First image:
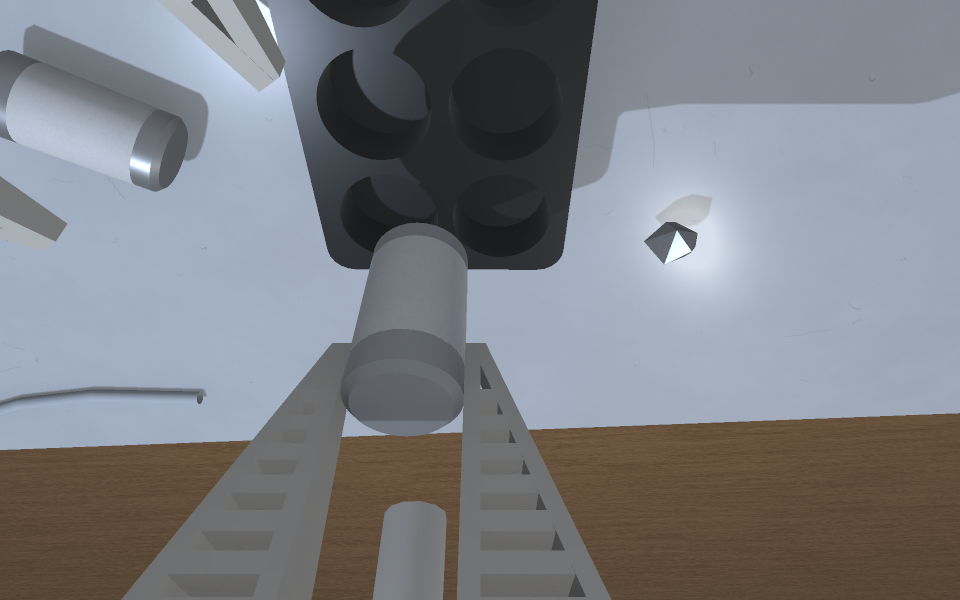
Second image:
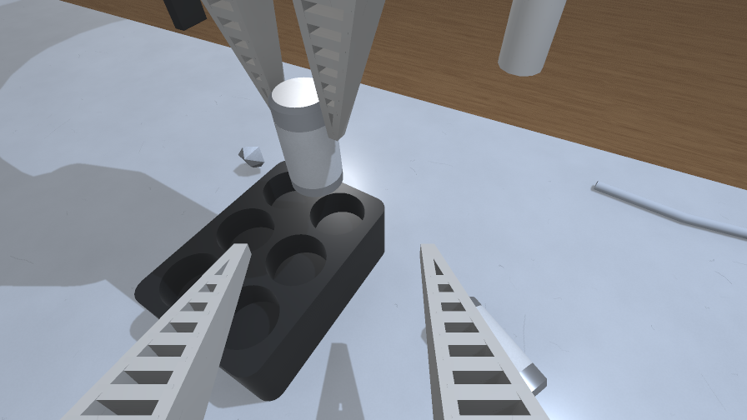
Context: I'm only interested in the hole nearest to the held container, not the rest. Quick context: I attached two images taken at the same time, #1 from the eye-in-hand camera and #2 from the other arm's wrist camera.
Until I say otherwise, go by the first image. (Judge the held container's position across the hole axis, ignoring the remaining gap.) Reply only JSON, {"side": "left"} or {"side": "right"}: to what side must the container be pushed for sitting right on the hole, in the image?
{"side": "left"}
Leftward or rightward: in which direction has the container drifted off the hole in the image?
Rightward
